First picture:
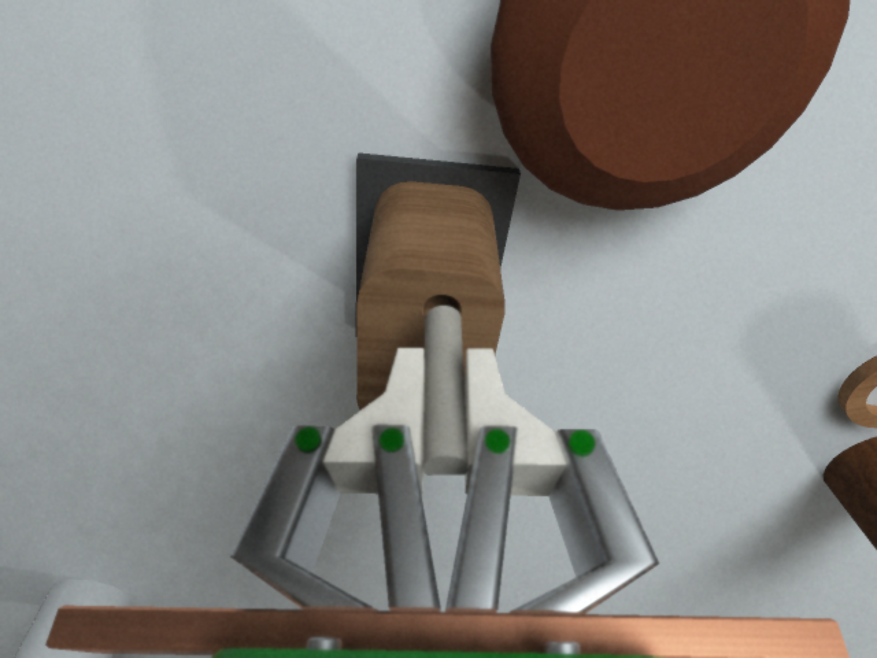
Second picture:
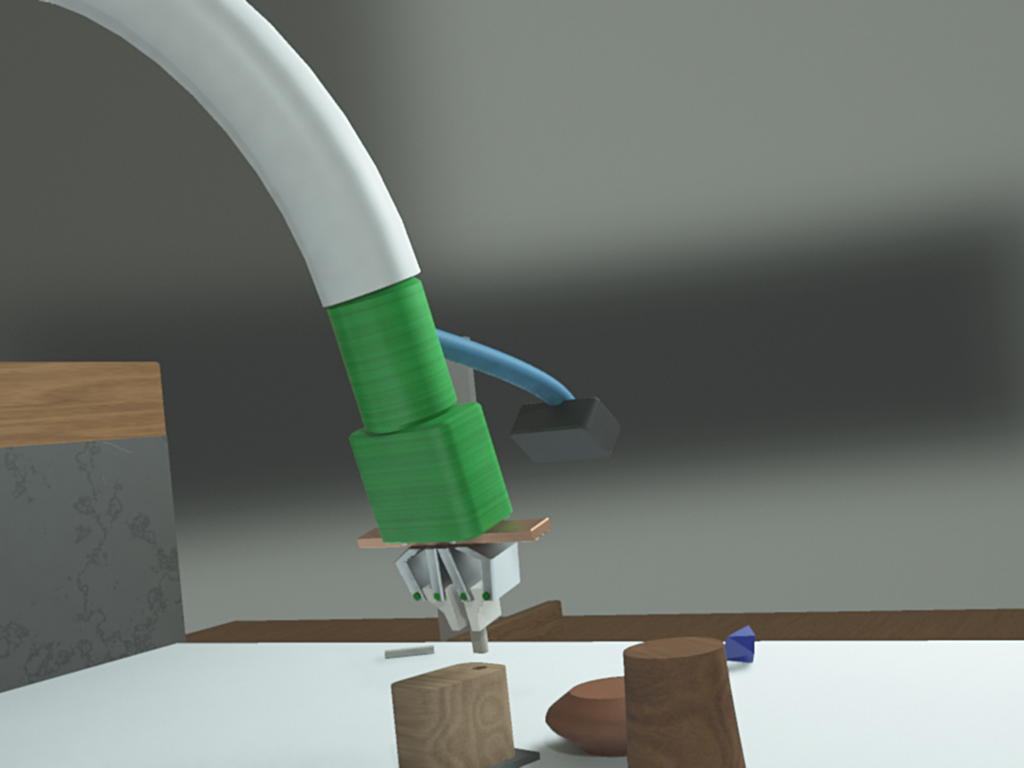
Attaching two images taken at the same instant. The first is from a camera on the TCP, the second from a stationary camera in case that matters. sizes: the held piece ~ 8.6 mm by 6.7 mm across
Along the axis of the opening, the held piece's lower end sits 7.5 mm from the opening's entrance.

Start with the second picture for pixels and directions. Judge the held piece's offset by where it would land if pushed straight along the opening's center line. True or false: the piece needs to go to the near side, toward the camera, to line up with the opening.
True
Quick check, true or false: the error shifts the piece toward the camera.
False
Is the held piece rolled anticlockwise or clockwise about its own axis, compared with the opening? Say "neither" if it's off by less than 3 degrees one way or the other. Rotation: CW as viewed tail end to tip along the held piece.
anticlockwise
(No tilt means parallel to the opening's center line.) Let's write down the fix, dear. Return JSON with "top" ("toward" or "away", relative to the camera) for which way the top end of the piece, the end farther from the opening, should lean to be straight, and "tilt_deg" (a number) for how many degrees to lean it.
{"top": "away", "tilt_deg": 3.6}
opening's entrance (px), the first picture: (441, 310)
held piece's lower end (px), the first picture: (443, 318)
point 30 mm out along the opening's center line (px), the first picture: (441, 399)
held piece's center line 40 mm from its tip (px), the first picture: (445, 467)
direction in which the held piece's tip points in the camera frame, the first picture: [-0.01, -0.70, 0.71]
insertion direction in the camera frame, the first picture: [0.01, -0.65, 0.76]
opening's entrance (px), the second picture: (477, 668)
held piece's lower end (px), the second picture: (481, 652)
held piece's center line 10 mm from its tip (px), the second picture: (478, 633)
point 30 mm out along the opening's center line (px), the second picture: (471, 611)
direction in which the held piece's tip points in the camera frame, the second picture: [0.14, 0.99, 0.02]
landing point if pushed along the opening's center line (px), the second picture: (482, 666)
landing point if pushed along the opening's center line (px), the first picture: (443, 299)
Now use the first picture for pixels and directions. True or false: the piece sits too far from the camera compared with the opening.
False
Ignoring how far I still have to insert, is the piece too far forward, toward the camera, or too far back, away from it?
It's too far forward.
